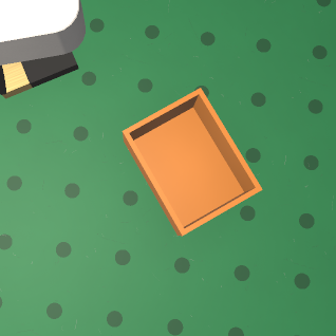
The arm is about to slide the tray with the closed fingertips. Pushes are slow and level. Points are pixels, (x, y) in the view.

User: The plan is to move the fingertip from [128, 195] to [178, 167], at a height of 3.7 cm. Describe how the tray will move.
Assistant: It slides along with almost no turn.

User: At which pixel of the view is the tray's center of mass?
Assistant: [188, 164]

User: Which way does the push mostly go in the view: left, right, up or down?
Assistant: right
